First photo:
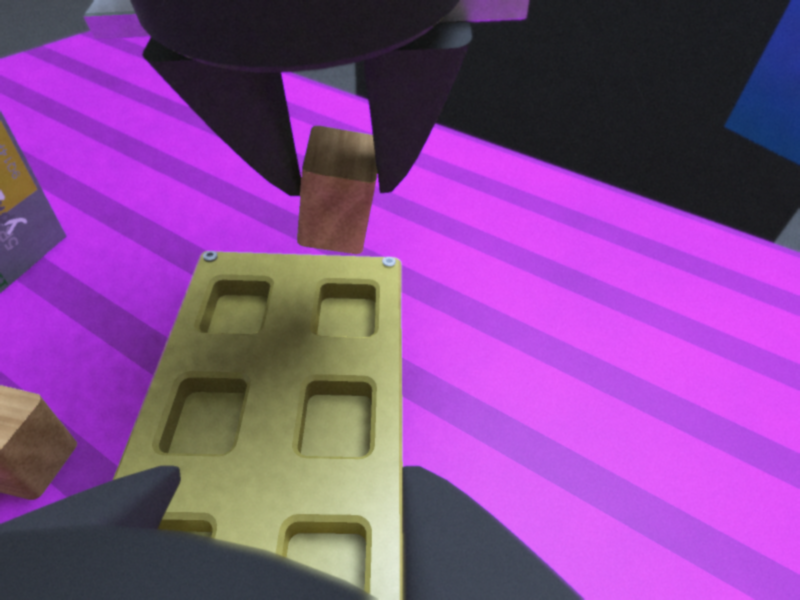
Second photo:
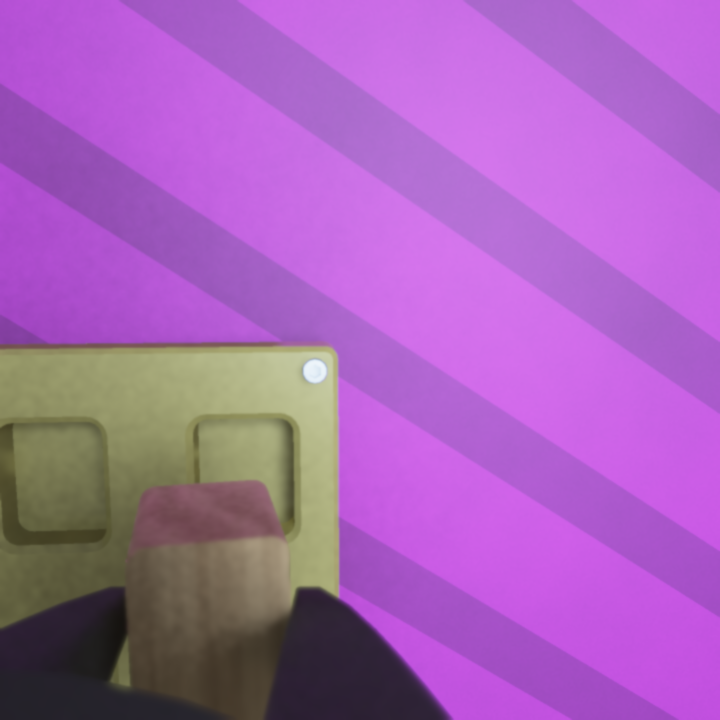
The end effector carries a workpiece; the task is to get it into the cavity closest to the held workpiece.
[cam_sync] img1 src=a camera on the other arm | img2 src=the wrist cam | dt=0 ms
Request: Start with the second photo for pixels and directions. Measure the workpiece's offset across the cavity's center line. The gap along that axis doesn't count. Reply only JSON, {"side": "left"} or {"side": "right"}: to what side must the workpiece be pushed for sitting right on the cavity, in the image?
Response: {"side": "right"}

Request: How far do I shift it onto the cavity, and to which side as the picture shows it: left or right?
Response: 2.9 mm to the right

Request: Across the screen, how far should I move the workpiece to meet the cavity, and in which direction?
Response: 2.9 mm to the right

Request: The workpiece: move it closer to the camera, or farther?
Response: Closer

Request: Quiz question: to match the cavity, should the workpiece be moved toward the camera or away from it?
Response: Toward it

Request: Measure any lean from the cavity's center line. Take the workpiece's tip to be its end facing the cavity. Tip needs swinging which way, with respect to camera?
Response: Toward the camera.

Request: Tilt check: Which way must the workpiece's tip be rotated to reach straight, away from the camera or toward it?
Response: The tip must be rotated 2° toward the camera.

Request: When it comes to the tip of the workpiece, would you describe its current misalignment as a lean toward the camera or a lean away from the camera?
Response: Away

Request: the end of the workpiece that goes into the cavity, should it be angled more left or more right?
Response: right

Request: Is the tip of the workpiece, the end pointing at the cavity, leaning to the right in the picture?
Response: No
